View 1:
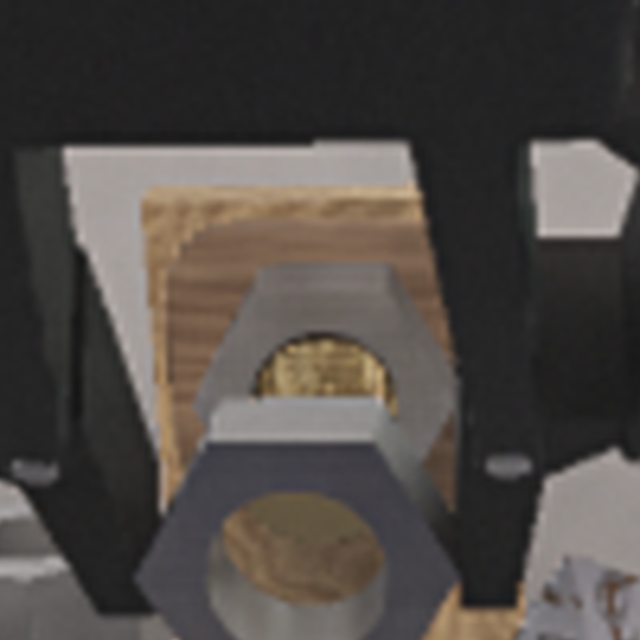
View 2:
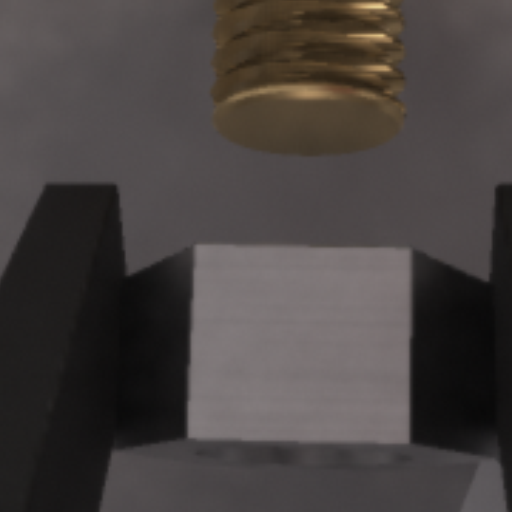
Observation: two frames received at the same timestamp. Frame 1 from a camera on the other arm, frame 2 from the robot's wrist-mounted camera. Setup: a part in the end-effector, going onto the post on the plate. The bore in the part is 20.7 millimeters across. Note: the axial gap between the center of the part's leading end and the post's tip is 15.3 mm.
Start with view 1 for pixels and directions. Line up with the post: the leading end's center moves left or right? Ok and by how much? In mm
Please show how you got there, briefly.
Leading end at (308, 526), post at (313, 475)
Gap along the axis ≈ 15.3 mm
Pushed straight on, it lands at (314, 485)
Its miss has a component of 3.0 px right
Scale that way ≈ 7.89 px/mm
Offset = 3.0 / 7.89 = 0.4 mm
So: 0.4 mm left
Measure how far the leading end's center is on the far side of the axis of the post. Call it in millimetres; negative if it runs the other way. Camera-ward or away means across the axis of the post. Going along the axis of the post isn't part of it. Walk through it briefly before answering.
View 1: leading end at (308, 526), post at (313, 475)
View 2: leading end at (308, 282), post at (308, 128)
Let g be the gap along the axis, d the offset away from view 1's camera, and s the offset to the right in view 1
s ≈ 0.4 mm
In view 1 it looks 6.1 mm out along the axis: 0.32 g + 0.95 d = 6.1
In view 2 it looks 14.9 mm out along the axis: 0.95 g + 0.31 d + 0.05 s = 14.9
Solving: g = 15.2 mm, d = 1.3 mm
So: 1.3
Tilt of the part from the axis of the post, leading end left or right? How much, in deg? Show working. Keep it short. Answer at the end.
Leading end at (308, 526)
10 mm back along its center line: (301, 556)
If it were straight, that would be at (303, 556)
The difference has a component of 1.5 px left
At about 8.63 px/mm, that's 1.5 / 8.63 = 0.2 mm
Its tail end leans asin(0.2 / 10) = 1° that way, so its leading end points right
So: 1° right
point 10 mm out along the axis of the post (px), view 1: (308, 502)
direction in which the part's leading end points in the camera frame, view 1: [-0.01, -0.46, 0.89]
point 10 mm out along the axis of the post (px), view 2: (307, 226)
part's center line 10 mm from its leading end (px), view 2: (305, 384)
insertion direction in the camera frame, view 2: [0.00, -0.95, 0.30]
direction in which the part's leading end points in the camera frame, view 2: [0.02, -0.95, 0.30]
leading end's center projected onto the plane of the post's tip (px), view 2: (309, 132)
